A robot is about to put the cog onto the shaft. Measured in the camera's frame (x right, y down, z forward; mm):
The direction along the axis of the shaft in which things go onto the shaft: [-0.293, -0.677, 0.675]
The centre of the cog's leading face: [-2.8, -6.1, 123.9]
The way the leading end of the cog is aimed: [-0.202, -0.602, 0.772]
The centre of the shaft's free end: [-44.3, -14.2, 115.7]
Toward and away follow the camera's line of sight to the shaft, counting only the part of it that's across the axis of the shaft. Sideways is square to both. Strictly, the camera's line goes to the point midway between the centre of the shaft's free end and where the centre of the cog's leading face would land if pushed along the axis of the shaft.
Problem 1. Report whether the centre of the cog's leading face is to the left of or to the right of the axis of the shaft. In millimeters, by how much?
Right, 39 mm

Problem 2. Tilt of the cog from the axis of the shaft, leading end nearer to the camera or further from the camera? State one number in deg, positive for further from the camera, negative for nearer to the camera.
7.3

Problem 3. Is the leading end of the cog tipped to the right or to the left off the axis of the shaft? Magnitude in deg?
Right, 4.9°

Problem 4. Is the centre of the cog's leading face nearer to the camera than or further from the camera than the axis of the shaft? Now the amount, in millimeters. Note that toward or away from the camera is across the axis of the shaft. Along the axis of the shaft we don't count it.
Further, 14 mm
